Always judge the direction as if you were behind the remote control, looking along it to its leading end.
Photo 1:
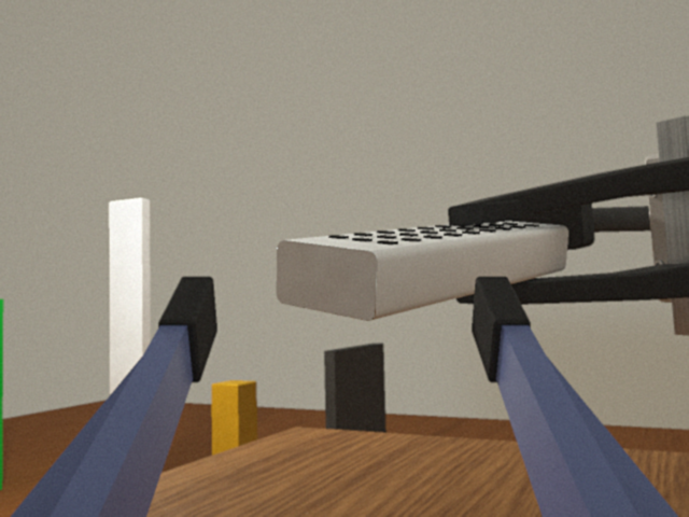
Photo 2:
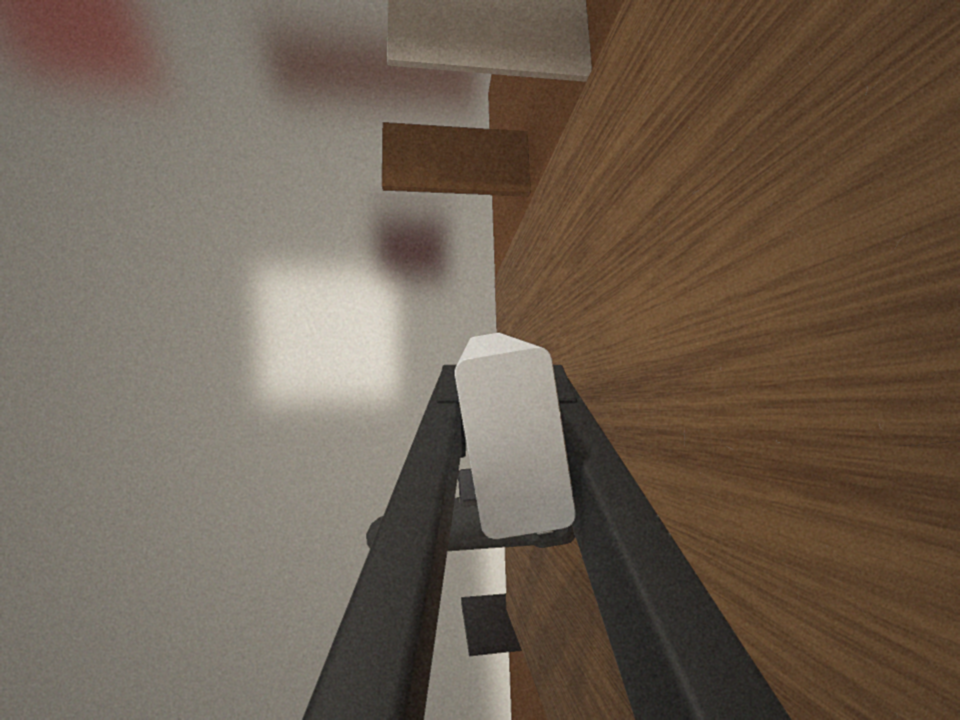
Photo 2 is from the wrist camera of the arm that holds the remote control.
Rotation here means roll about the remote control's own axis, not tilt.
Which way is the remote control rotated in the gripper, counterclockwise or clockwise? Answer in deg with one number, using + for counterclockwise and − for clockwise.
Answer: +10
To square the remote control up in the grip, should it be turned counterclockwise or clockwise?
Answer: clockwise
